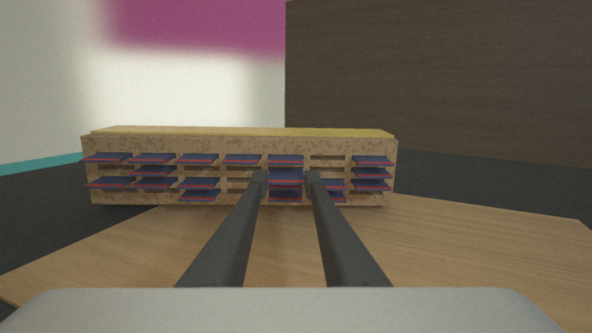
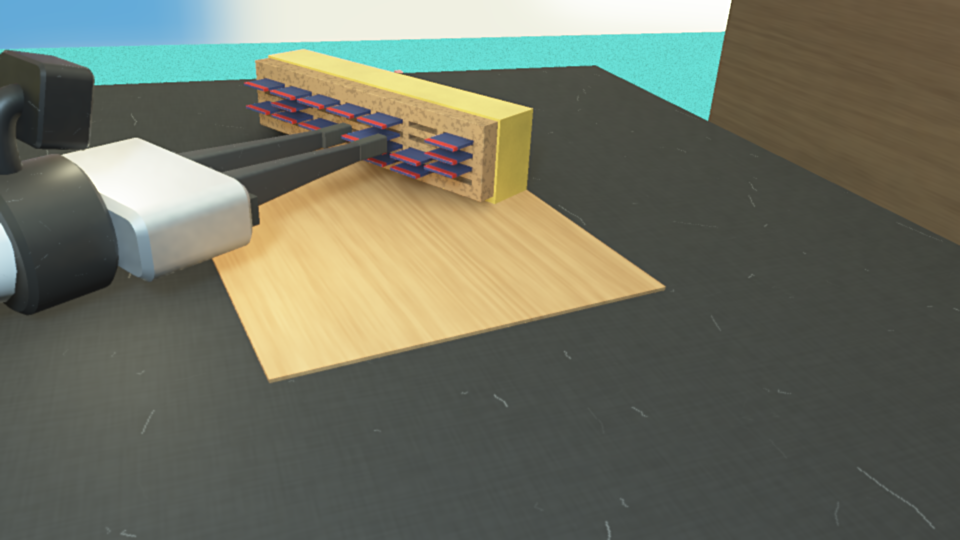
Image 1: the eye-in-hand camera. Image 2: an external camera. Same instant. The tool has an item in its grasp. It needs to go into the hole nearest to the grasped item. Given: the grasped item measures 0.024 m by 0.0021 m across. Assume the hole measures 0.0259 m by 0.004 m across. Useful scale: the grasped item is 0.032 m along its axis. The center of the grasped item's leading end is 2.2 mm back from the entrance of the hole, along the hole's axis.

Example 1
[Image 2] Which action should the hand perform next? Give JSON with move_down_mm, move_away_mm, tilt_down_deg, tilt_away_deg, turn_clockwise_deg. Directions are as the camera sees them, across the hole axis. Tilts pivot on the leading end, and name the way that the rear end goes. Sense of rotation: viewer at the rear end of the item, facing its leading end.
{"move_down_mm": -0.1, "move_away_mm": 0.4, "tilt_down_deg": 0, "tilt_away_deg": 0, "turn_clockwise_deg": 0}
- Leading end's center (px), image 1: (286, 169)
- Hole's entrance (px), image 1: (285, 168)
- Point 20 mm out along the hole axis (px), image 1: (285, 176)
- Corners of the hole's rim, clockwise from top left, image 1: (268, 166), (303, 166), (303, 171), (268, 171)
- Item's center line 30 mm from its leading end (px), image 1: (286, 182)
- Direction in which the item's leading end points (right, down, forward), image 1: [-0.03, -0.26, 0.96]
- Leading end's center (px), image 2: (387, 131)
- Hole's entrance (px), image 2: (389, 130)
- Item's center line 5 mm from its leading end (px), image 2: (382, 132)
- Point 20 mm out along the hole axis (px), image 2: (368, 136)
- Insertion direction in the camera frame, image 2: [0.62, -0.34, 0.71]
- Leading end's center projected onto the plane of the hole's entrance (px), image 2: (389, 130)
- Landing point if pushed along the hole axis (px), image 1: (286, 168)
